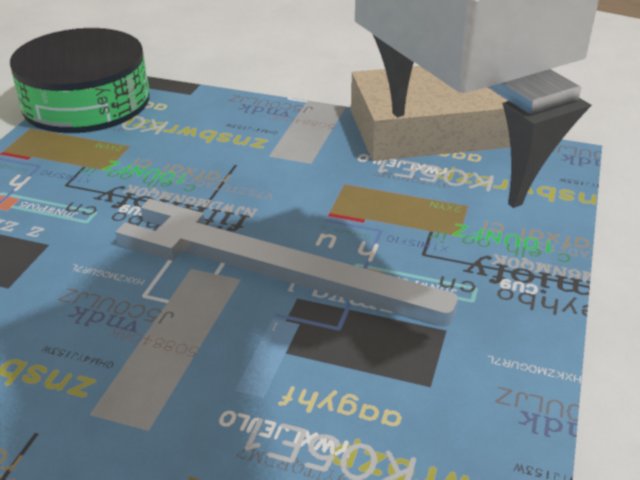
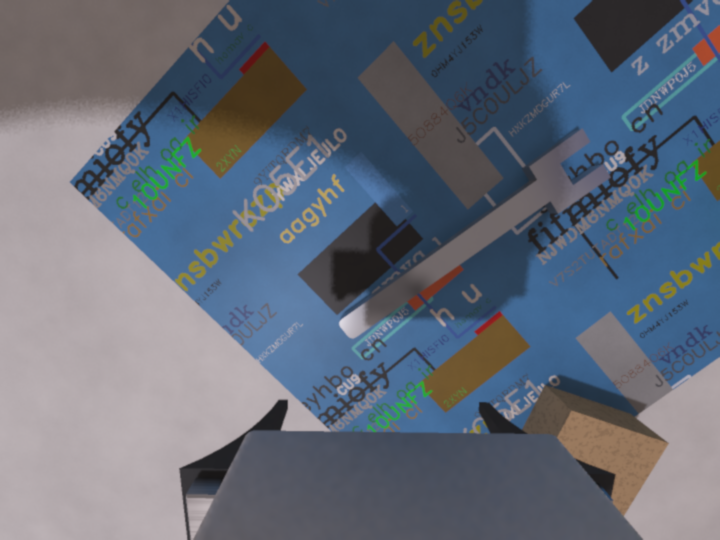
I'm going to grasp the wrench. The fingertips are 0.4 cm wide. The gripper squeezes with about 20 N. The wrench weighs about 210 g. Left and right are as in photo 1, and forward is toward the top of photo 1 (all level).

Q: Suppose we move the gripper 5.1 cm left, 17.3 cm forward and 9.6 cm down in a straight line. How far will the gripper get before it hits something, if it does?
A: About 16.5 cm
